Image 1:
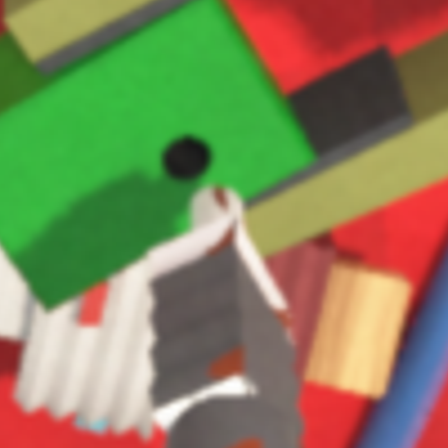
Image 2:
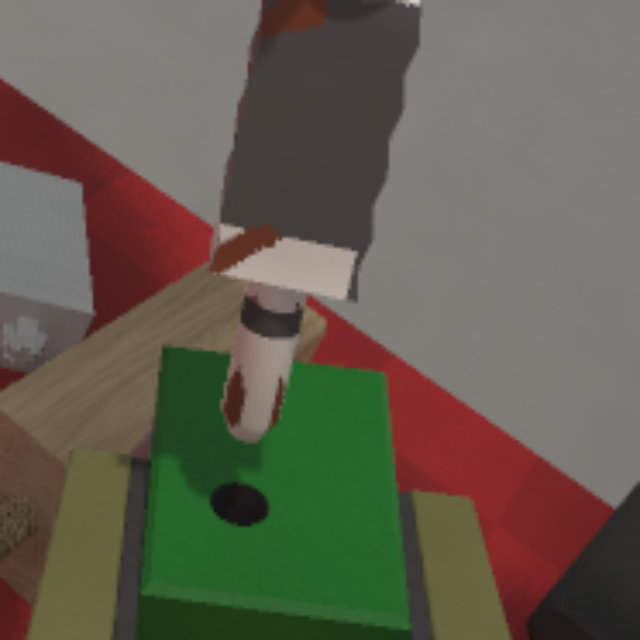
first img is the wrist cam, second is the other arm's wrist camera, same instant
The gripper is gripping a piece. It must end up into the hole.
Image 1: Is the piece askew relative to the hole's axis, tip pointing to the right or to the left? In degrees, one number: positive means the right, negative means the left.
+8
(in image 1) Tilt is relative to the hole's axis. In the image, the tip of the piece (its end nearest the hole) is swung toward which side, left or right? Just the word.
right
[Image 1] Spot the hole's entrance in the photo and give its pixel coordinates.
[186, 158]
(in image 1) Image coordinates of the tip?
[215, 198]
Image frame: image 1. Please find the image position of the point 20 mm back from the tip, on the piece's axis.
[222, 318]
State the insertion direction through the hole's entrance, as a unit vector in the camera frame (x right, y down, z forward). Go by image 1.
[-0.09, -0.34, 0.94]
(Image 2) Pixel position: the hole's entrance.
[239, 503]
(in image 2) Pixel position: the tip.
[245, 432]
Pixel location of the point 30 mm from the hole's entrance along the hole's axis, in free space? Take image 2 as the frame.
[284, 190]
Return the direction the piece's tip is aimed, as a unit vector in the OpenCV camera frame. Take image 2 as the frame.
[-0.15, 0.93, 0.33]
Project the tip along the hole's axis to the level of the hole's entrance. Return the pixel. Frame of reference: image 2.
[234, 513]
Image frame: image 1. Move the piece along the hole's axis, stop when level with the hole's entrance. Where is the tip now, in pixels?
[199, 155]
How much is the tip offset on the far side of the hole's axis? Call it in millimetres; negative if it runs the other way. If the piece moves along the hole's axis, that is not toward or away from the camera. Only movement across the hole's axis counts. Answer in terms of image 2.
-1.1
